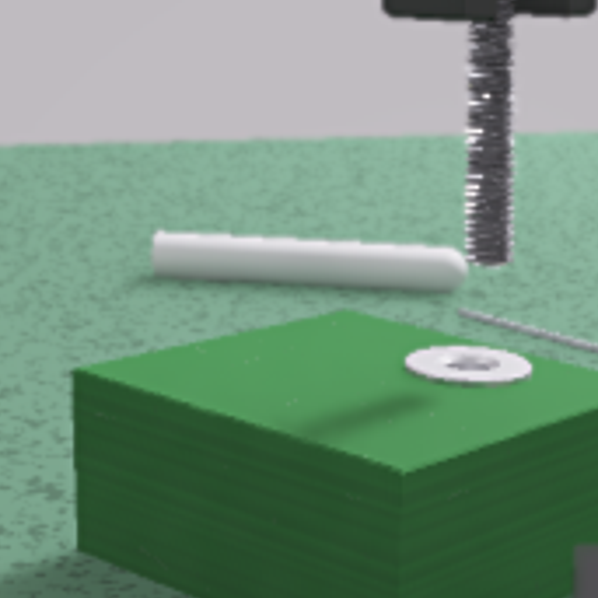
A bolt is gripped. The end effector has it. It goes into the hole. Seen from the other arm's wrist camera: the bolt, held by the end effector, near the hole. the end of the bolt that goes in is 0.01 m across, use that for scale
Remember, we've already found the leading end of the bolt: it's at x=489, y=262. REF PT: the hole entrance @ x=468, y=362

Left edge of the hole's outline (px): x=442, y=360
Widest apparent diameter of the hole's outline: 52 px
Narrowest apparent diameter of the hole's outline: 13 px
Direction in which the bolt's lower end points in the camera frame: [-0.01, 0.94, 0.34]
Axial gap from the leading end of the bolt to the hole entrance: 21.1 mm
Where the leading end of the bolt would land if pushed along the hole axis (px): x=483, y=367
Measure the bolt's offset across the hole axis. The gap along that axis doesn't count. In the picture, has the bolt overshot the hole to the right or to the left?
It has overshot to the right.
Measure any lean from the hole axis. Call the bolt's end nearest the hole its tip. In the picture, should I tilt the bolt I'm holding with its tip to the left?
Yes
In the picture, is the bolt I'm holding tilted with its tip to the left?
No
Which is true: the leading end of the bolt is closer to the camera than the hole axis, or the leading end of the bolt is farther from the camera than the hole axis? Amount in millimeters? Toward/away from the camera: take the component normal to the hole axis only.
Unclear from this view: probably between 8.0 mm closer and 4.0 mm farther. I'd look again from closer, or from another side.
